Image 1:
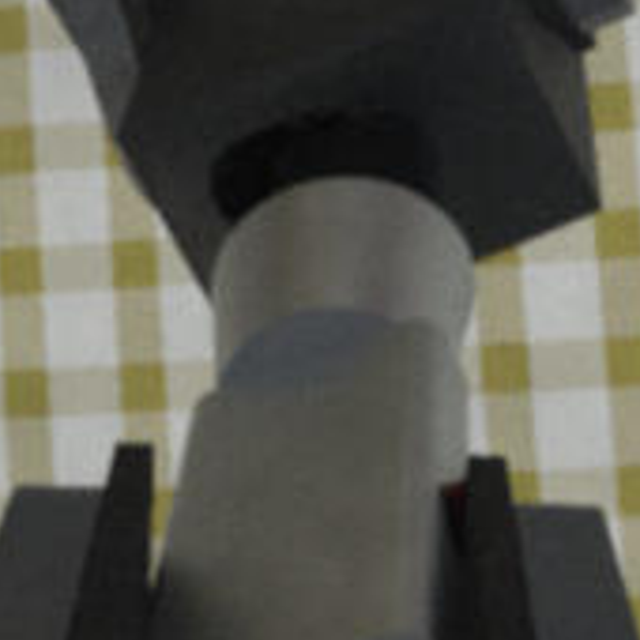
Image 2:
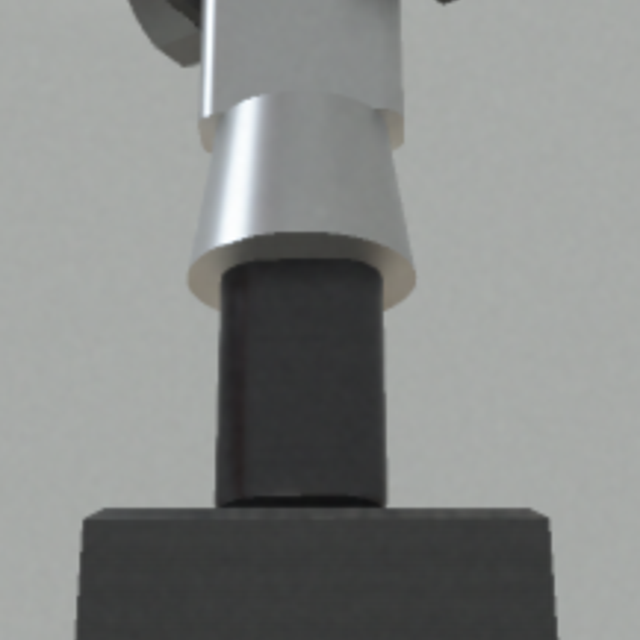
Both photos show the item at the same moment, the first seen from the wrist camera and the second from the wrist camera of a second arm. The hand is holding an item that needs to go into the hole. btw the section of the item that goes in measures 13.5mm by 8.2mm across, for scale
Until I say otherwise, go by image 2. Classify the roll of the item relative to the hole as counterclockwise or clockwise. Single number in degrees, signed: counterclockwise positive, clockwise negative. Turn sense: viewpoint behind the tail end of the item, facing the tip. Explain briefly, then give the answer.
Across its tip, its midline runs from [219, 513] to [382, 510]
Matched to the hole, that would run from [219, 512] to [382, 512]
So it's rolled about 3° clockwise
Answer: -3
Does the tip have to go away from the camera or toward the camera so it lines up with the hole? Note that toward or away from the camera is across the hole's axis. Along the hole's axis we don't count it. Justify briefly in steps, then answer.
Image 2: tip at [300, 512], hole at [375, 539]
Image 1: tip at [358, 166], hole at [292, 172]
Let g be the gap along the axis, d the offset away from image 2's camera, and s the offset to the right in image 2
s ≈ -5.7 mm
In image 2 it looks 2.1 mm out along the axis: 0.95 g - 0.31 d - 0.01 s = 2.1
In image 1 it looks -1.4 mm out along the axis: 0.45 g + 0.73 d + 0.52 s = -1.4
Solving: g = 2.4 mm, d = 0.7 mm
Answer: toward
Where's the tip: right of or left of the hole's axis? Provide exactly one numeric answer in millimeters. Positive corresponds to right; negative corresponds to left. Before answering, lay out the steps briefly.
Tip at [300, 512], hole at [375, 539]
Gap along the axis ≈ 2.4 mm
Pushed straight in, it lands at [300, 542]
Its miss has a component of 74.6 px left
Scale that way ≈ 13.06 px/mm
Offset = 74.6 / 13.06 = 5.7 mm
Answer: -5.7
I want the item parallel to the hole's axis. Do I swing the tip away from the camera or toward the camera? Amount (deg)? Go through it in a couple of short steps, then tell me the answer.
Tip at [300, 512]
30 mm back along its center line: [301, 178]
If it were straight, that would be at [301, 178]
The difference has a component of 0.2 px toward the camera
At about 5.85 px/mm, that's 0.2 / 5.85 = 0.0 mm
Its tail end leans asin(0.0 / 30) = 0° that way
Answer: 0°
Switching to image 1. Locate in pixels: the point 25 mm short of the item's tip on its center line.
[338, 326]
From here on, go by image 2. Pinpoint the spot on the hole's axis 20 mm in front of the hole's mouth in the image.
[370, 304]
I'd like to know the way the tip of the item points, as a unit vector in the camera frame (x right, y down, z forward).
[0.00, 0.89, -0.46]
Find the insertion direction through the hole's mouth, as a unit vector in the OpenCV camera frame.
[0.00, 0.89, -0.46]
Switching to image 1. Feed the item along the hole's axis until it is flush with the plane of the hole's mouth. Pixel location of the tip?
[359, 153]
